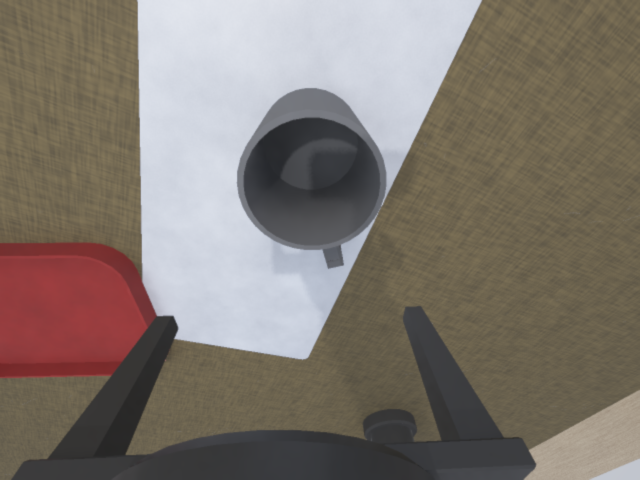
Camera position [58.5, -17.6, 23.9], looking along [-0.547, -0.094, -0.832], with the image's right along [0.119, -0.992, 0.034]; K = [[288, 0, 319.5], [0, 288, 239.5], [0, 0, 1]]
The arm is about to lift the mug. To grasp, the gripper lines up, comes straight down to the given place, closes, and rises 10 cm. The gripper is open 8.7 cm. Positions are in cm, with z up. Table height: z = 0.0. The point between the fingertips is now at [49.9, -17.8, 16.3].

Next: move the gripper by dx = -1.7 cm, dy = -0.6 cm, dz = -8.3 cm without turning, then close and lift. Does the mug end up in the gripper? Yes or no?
No

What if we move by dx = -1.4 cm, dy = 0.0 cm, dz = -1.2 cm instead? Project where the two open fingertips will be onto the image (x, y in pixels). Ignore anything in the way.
[191, 321] and [387, 314]

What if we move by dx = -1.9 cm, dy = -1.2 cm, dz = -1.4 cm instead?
[220, 326] and [408, 319]
